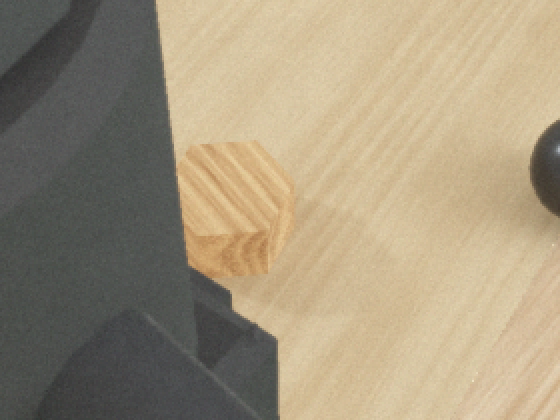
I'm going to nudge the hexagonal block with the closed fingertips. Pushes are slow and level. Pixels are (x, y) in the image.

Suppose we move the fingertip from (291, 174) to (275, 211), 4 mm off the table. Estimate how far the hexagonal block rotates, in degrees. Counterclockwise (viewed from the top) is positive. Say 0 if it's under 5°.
-14
